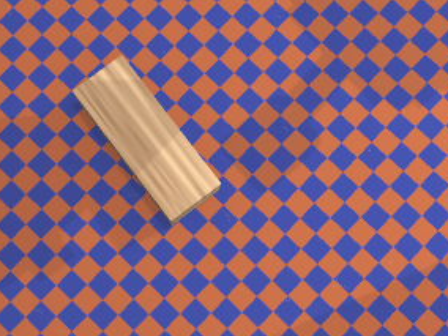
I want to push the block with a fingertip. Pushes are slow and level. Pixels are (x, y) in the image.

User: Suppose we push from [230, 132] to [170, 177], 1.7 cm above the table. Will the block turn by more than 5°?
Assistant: Yes.
